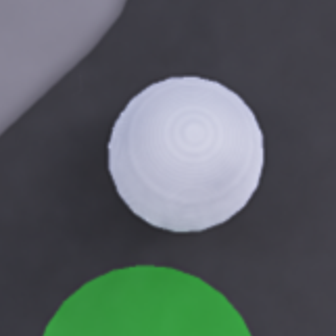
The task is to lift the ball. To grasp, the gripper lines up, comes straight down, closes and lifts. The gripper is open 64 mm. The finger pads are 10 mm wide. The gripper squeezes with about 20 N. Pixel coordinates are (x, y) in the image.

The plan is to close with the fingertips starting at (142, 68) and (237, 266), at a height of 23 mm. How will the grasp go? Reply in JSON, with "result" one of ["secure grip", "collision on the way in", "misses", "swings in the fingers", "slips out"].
{"result": "secure grip"}
